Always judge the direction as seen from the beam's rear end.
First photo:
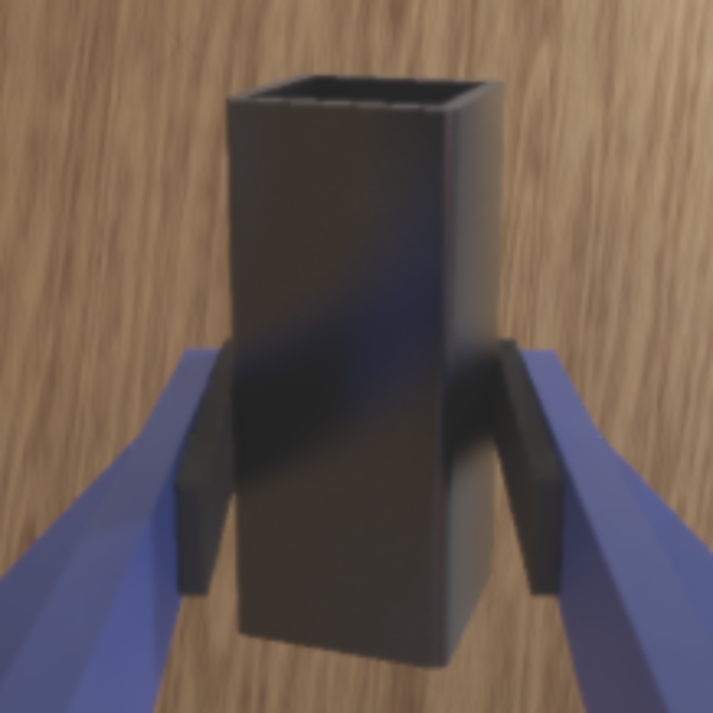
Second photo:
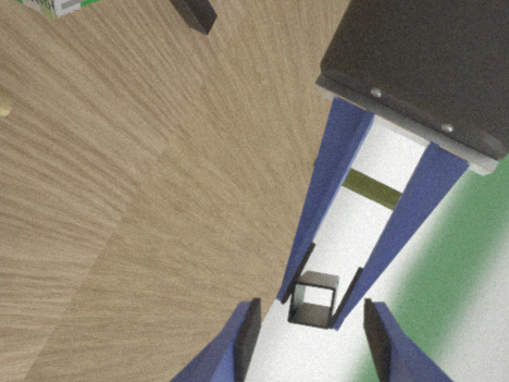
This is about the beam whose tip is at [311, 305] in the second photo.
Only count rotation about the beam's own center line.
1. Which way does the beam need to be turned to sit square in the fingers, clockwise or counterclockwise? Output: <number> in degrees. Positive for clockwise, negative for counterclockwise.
-18
